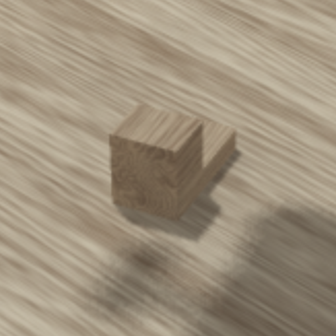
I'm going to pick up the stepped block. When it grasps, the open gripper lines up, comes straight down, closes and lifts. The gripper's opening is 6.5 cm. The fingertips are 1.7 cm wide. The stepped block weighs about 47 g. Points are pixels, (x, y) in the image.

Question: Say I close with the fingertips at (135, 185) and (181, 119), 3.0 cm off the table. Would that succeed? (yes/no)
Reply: yes
